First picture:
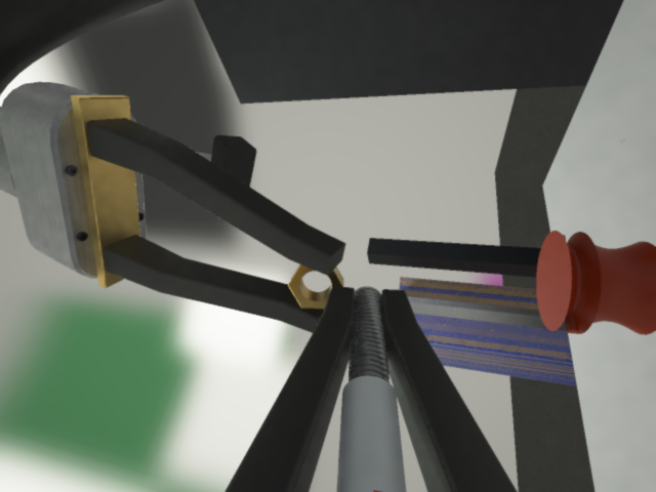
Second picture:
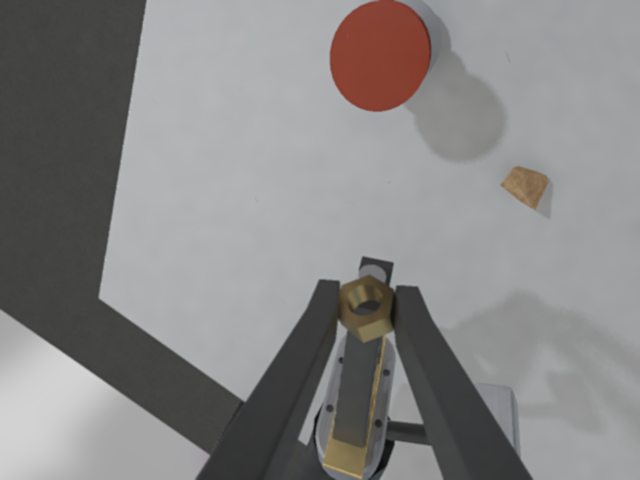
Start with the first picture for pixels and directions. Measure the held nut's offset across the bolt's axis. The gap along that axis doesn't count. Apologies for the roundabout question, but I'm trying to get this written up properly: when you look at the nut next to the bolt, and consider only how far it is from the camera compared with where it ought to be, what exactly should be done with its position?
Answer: Move it farther from the camera
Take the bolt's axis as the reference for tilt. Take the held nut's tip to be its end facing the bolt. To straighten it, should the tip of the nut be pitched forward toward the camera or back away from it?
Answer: The tip should be pitched back away from the camera.
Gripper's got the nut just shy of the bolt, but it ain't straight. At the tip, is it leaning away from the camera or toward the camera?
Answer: Toward
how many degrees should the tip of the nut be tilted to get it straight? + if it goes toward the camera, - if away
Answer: -14°
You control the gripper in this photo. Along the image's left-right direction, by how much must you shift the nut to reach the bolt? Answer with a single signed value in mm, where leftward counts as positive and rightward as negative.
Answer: -20.3 mm
